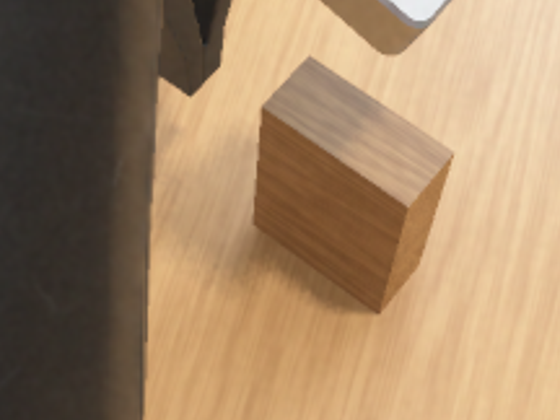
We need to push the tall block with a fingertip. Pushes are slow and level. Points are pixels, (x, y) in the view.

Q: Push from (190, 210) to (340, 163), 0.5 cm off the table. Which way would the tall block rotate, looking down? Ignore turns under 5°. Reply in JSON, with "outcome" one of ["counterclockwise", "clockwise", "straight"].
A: {"outcome": "clockwise"}

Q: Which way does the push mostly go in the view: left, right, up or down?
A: right
